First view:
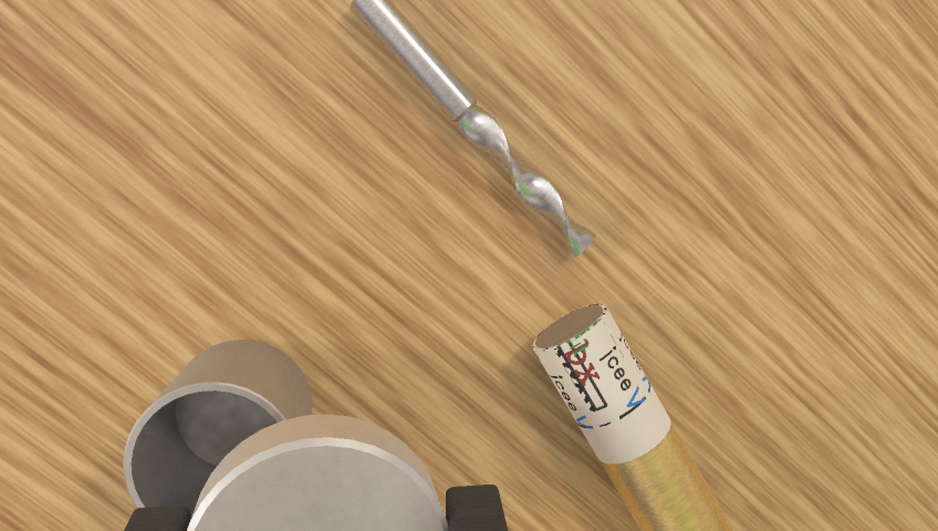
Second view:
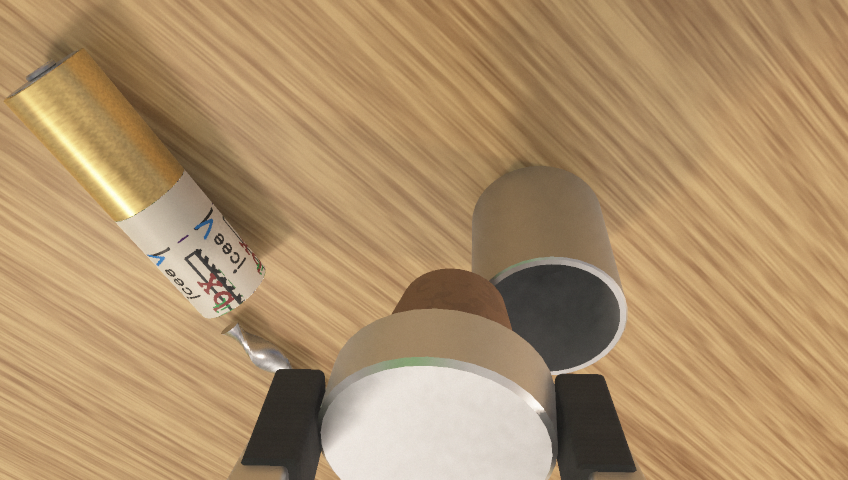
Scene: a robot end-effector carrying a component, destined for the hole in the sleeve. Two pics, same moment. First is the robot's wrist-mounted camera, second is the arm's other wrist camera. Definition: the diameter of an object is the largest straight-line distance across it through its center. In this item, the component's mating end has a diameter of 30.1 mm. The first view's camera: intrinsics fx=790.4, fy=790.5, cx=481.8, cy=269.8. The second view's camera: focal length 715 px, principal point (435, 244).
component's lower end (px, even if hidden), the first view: (319, 477)
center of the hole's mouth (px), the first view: (212, 465)
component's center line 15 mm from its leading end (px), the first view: (319, 508)
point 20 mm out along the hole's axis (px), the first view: (190, 507)
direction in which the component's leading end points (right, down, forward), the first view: [-0.20, -0.13, 0.97]
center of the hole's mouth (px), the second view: (548, 320)
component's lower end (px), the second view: (453, 310)
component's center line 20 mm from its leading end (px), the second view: (444, 376)
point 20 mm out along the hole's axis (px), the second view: (557, 387)
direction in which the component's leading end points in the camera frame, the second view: [0.10, -0.56, 0.82]
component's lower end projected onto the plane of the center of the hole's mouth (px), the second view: (453, 305)
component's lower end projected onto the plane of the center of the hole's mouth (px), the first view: (320, 474)
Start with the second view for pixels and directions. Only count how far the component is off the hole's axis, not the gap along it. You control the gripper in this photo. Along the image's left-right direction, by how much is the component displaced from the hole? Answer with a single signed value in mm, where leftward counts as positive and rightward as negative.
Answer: +21 mm
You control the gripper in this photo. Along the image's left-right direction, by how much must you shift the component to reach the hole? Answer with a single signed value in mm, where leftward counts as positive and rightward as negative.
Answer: -21 mm
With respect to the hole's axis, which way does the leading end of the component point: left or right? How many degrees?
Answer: 3 degrees right
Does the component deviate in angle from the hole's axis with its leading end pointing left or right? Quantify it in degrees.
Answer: 3 degrees right
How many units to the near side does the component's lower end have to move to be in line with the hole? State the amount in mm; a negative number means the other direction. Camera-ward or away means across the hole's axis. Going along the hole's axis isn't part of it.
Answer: -5
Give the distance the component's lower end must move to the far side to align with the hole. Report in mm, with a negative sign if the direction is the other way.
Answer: 5
